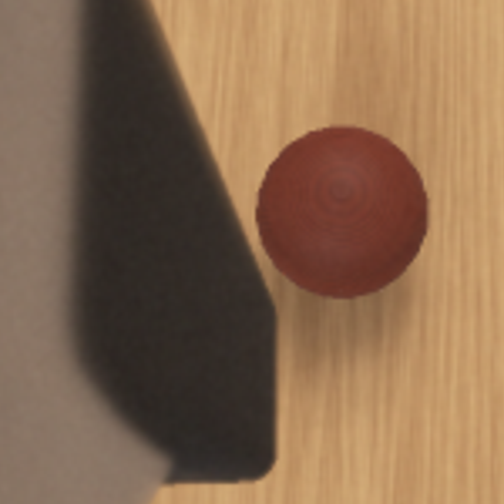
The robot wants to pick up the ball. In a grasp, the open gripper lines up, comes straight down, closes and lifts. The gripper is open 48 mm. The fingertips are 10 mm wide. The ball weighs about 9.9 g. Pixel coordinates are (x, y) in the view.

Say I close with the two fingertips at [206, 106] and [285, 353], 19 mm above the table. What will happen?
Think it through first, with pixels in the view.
Way in: clear.
The fingers overlap it by 6 mm from their tips.
They only catch its edge, so the first finger pushes it aside.
Answer: A finger catches its edge, and pushes it aside.
